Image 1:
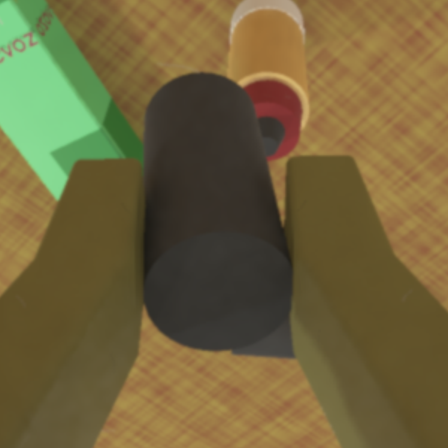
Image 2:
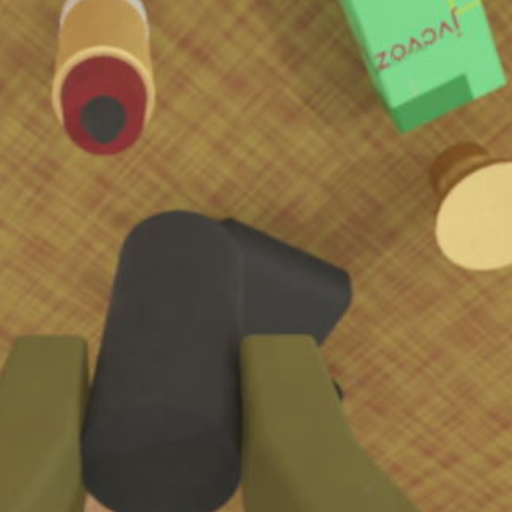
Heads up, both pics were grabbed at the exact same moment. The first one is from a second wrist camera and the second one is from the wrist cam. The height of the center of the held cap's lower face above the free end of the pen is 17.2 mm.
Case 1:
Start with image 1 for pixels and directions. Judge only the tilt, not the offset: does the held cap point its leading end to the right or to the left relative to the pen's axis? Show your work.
Leading end at (200, 122)
30 mm back along its center line: (212, 224)
If it were straight, that would be at (185, 228)
The difference has a component of 26.0 px to the right
At about 7.12 px/mm, that's 26.0 / 7.12 = 3.7 mm
Its back end leans asin(3.7 / 30) = 7° that way, so its leading end points to the left
Answer: left

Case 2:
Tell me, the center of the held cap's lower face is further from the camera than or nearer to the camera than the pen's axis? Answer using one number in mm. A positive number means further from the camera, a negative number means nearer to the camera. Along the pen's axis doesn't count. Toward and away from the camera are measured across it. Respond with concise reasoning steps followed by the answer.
Image 1: leading end at (200, 122), pen at (266, 147)
Image 2: leading end at (180, 264), pen at (103, 130)
Let g be the gap along the axis, d the offset away from image 1's camera, and s the offset to the right in image 1
s ≈ -12.3 mm
In image 1 it looks -4.1 mm out along the axis: 0.52 g + 0.85 d + 0.06 s = -4.1
In image 2 it looks 20.0 mm out along the axis: 0.38 g - 0.93 d - 0.02 s = 20.0
Solving: g = 16.9 mm, d = -14.3 mm
Answer: -14.3

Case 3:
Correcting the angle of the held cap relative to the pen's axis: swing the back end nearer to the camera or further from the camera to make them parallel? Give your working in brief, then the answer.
Leading end at (200, 122)
30 mm back along its center line: (212, 224)
If it were straight, that would be at (185, 228)
The difference has a component of 4.8 px nearer to the camera
At about 5.73 px/mm, that's 4.8 / 5.73 = 0.8 mm
Its back end leans asin(0.8 / 30) = 2° that way, so its leading end points further from the camera
Answer: further
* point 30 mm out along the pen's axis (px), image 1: (265, 240)
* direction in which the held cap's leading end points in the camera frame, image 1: [-0.07, -0.52, 0.85]
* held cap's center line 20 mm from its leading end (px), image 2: (172, 339)
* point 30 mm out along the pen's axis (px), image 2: (103, 216)
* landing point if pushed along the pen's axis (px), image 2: (173, 213)
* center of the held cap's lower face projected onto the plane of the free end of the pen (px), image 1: (206, 77)
